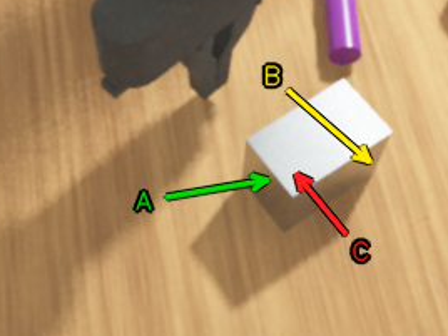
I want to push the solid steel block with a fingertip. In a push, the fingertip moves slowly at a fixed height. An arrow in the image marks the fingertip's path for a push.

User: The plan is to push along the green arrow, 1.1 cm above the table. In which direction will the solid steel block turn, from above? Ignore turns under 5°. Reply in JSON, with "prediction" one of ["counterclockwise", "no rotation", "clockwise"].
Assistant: {"prediction": "no rotation"}
